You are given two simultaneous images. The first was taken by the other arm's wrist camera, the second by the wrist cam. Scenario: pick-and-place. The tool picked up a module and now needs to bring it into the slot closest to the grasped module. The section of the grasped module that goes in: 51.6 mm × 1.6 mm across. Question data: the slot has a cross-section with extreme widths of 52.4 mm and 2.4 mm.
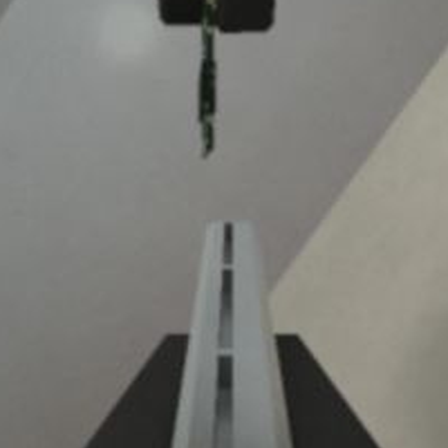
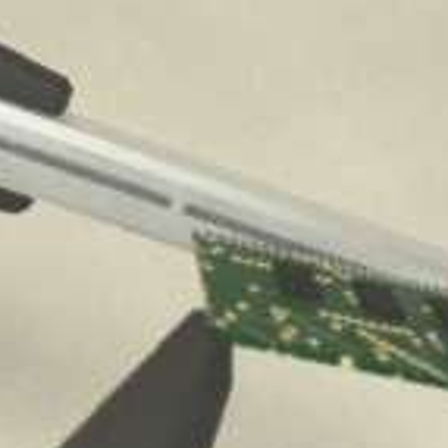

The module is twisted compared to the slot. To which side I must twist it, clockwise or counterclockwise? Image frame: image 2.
Clockwise
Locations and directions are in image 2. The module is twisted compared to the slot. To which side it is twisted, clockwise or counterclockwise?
Counterclockwise
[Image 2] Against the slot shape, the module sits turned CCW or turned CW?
CCW
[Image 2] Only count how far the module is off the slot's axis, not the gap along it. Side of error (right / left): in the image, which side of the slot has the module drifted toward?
Right
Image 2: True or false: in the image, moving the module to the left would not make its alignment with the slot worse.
True
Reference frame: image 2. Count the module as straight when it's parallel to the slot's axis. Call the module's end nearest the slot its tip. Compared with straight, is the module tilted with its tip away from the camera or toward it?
It's tilted with its tip toward the camera.
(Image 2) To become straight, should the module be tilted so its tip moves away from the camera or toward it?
It should be tilted so its tip moves away from the camera.
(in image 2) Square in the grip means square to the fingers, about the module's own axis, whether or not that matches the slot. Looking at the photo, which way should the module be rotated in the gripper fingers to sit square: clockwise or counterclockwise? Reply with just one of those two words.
counterclockwise
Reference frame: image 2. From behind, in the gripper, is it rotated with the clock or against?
with
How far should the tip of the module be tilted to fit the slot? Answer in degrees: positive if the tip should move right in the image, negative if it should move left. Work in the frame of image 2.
+7°
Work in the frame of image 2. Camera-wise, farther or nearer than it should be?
Nearer
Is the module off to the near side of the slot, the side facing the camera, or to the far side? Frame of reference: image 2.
near
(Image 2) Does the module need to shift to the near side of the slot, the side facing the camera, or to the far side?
far
